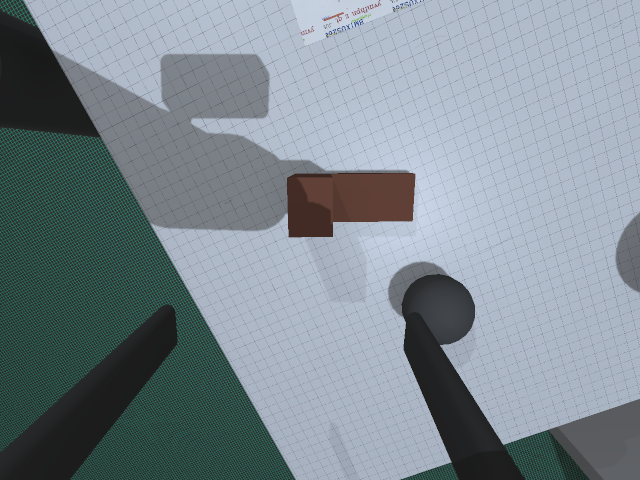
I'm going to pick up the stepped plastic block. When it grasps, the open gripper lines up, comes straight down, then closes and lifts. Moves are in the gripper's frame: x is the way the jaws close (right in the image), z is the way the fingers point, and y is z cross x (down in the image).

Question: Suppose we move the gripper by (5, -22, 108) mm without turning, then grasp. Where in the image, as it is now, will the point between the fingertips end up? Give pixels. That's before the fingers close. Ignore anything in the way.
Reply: (313, 220)

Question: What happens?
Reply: It's held firmly, and lifts cleanly.
